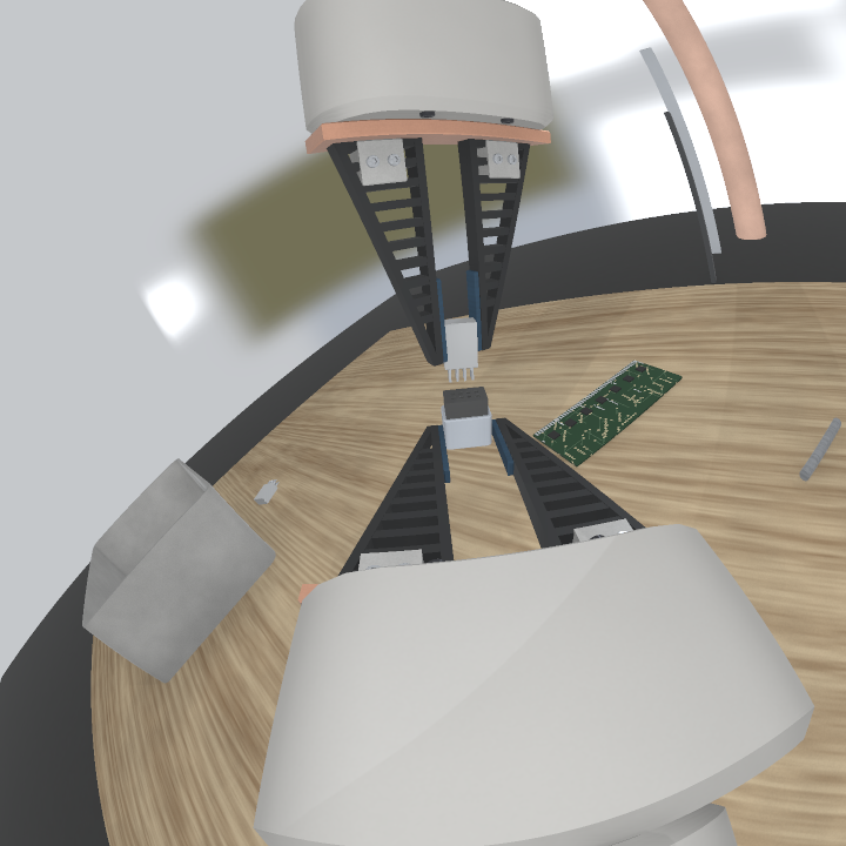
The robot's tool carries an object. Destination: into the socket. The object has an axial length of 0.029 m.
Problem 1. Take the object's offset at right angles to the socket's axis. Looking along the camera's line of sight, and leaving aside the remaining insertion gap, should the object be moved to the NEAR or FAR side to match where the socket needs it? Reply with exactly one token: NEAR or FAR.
NEAR
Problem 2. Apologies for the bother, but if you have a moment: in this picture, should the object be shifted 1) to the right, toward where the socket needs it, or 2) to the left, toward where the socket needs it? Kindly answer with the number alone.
1
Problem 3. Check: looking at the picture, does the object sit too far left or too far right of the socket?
Too far left
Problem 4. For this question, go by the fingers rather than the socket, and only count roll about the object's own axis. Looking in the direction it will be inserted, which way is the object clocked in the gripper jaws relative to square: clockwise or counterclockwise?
Clockwise
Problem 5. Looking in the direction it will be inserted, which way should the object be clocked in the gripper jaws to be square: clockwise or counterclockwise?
Counterclockwise
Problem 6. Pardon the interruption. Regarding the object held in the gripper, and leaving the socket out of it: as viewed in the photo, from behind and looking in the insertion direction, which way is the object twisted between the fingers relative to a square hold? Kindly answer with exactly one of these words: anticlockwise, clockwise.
clockwise
